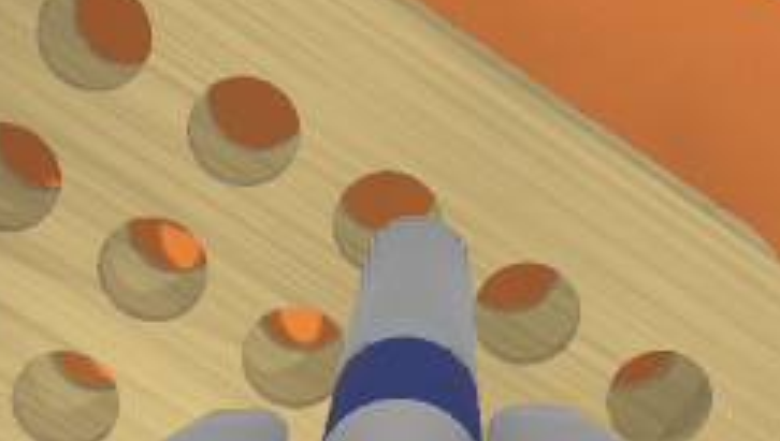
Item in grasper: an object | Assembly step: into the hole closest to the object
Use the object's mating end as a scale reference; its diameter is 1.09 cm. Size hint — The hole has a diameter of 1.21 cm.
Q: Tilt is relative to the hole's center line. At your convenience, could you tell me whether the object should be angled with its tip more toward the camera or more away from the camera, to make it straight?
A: Toward
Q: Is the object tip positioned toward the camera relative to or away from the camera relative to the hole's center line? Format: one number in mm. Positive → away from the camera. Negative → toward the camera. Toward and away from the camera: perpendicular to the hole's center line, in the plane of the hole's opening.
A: 2.0
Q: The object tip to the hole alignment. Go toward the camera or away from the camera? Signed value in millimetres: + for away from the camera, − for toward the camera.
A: -2.0
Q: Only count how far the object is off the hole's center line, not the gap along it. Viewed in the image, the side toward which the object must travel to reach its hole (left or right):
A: Left
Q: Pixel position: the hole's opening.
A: (387, 224)
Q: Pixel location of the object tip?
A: (417, 264)
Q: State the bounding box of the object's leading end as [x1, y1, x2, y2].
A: [370, 218, 465, 310]
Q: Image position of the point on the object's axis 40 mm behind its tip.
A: (406, 396)
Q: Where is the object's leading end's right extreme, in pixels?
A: (465, 262)
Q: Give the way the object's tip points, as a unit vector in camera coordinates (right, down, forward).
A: [0.02, -0.23, 0.97]
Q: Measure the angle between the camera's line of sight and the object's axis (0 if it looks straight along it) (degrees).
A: 15 degrees
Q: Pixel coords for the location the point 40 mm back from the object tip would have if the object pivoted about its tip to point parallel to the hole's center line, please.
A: (431, 411)
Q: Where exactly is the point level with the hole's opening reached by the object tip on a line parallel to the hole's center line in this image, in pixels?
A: (415, 240)
